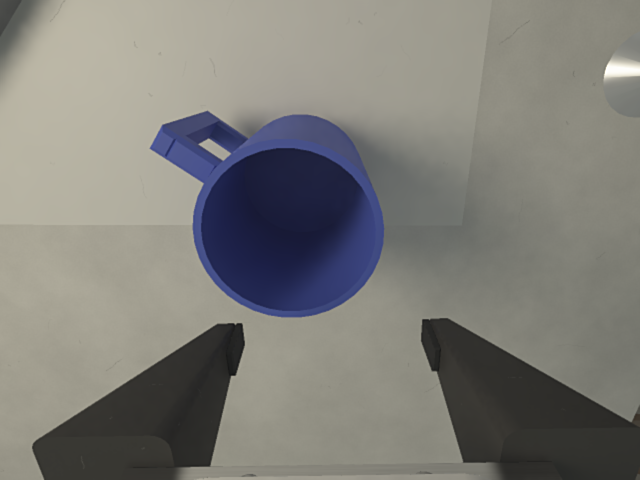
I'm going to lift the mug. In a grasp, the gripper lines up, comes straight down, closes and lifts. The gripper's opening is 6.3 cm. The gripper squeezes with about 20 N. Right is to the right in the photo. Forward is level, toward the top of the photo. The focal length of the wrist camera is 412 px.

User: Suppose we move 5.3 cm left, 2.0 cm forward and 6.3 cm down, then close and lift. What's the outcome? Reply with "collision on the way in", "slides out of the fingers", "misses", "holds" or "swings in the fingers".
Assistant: holds

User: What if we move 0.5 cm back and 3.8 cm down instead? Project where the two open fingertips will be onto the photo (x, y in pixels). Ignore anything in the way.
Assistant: [260, 293] and [401, 289]

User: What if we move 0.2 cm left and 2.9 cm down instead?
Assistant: [252, 293] and [401, 289]

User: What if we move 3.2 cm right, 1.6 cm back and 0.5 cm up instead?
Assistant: [334, 379] and [510, 375]

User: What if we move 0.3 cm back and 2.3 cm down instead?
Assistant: [254, 307] and [408, 303]

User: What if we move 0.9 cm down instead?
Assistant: [248, 320] and [415, 317]

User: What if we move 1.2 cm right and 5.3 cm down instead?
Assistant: [288, 269] and [421, 265]

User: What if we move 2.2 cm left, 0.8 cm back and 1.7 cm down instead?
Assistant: [199, 326] and [356, 322]

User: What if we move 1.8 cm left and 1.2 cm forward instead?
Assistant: [191, 304] and [372, 299]
